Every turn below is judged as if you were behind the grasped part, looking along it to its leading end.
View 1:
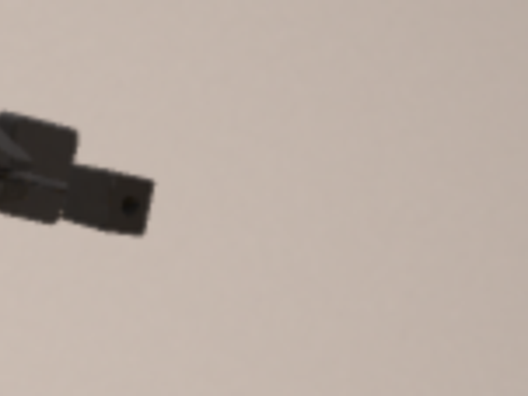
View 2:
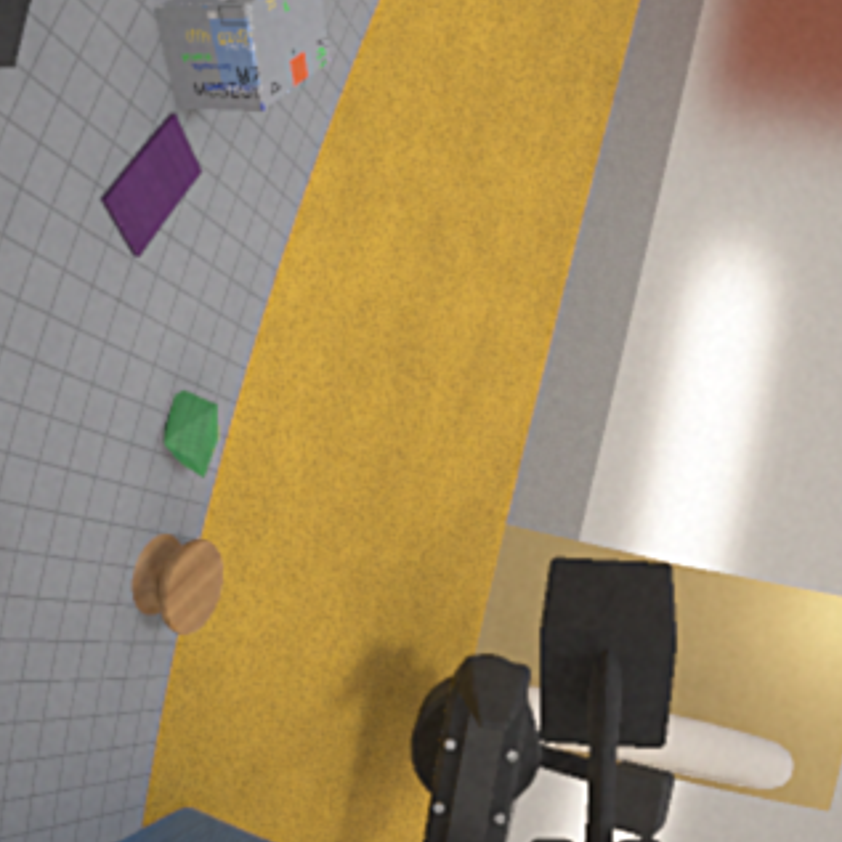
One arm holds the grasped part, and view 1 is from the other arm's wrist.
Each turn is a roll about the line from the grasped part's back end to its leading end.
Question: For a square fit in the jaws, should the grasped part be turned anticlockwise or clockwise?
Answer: Anticlockwise
